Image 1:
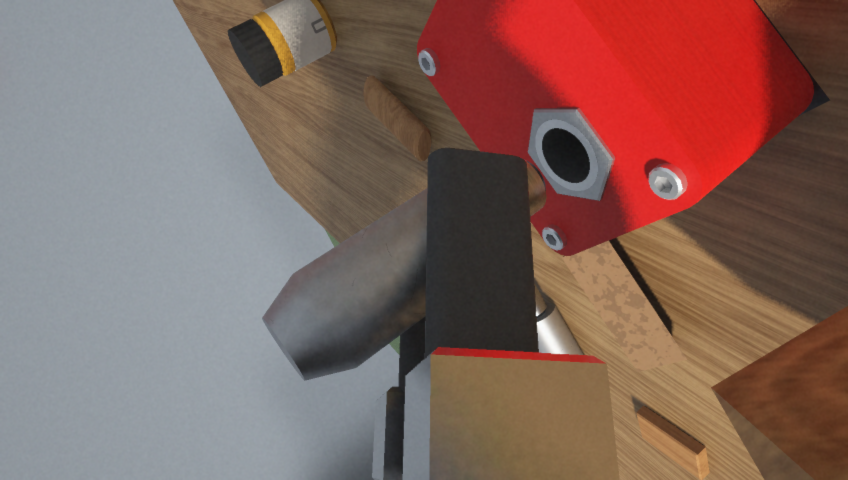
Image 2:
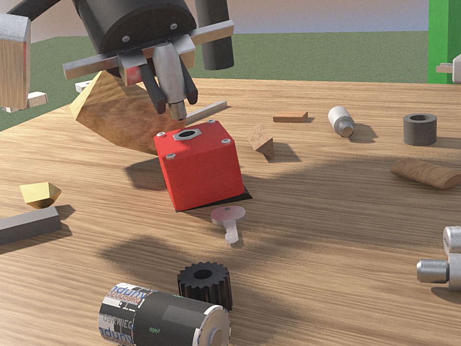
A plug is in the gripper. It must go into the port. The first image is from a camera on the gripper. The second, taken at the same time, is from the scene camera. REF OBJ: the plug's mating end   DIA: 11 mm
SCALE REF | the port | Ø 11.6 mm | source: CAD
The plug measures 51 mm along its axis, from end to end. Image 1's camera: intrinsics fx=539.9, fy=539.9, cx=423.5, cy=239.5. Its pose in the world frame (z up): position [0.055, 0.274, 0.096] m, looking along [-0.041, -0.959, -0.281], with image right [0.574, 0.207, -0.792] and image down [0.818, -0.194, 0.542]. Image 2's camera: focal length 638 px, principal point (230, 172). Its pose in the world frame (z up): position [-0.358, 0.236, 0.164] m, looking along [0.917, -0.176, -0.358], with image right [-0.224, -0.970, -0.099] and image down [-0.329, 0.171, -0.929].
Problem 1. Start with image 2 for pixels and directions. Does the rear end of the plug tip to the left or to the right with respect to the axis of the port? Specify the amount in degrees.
Right, 1 degree
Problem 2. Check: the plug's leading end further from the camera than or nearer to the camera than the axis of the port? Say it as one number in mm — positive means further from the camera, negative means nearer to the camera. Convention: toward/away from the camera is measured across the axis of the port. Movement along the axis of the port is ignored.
-0.4
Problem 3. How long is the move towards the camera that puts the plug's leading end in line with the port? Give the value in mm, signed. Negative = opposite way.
-0.4
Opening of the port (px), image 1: (565, 156)
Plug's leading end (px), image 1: (529, 179)
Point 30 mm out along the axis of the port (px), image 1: (446, 238)
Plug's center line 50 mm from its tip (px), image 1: (286, 347)
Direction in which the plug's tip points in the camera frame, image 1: [0.77, -0.52, 0.36]
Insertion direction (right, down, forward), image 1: [0.77, -0.52, 0.37]
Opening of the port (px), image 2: (187, 134)
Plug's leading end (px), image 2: (179, 119)
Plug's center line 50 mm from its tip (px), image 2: (163, 45)
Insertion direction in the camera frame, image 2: [0.19, 0.91, 0.37]
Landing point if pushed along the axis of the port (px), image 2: (183, 135)
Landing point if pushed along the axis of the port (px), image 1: (571, 149)
